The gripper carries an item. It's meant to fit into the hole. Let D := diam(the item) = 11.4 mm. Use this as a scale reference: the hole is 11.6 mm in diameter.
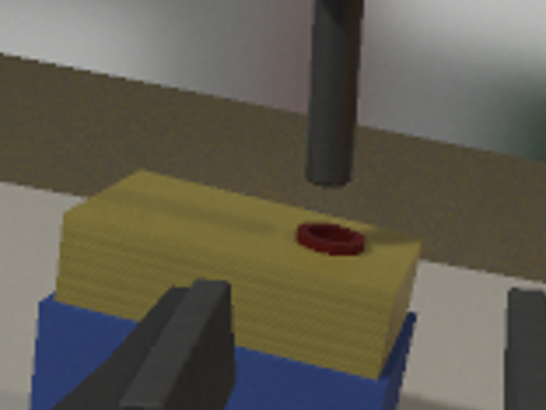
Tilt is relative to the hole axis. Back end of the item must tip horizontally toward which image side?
Right
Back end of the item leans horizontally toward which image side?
Left
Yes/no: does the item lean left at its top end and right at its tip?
yes
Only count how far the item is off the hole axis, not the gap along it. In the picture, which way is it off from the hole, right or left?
left
